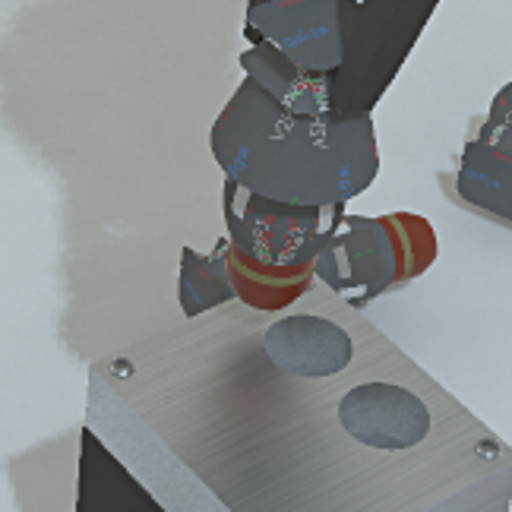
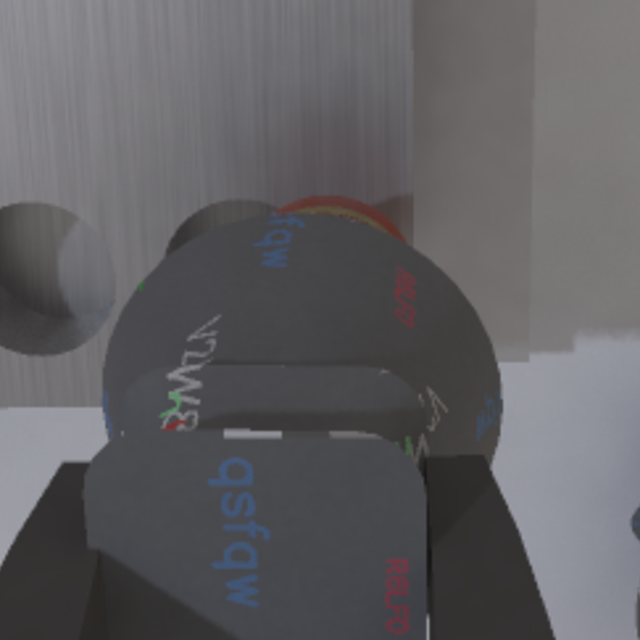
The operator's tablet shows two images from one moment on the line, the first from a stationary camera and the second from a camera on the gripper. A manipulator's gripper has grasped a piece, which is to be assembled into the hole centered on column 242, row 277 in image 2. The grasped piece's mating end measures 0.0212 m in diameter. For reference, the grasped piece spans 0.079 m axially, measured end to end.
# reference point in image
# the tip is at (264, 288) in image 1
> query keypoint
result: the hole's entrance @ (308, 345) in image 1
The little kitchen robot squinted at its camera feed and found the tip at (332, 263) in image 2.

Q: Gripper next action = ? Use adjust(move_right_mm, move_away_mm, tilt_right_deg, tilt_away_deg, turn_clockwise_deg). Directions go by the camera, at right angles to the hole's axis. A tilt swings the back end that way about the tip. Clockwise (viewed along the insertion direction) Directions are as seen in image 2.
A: adjust(-11.1, 7.6, 2, -3, 0)
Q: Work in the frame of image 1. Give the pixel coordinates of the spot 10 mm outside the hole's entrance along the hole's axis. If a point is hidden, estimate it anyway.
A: (312, 315)
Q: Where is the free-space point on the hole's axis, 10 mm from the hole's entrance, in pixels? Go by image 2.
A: (235, 299)
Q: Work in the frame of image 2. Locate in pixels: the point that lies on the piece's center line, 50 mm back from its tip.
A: (294, 434)
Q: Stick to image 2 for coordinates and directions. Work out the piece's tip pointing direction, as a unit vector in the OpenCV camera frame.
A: [0.05, -0.34, 0.94]
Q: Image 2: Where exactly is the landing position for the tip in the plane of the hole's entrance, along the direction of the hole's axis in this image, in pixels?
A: (334, 240)
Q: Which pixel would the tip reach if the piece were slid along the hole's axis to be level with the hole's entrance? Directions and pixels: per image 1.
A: (259, 322)
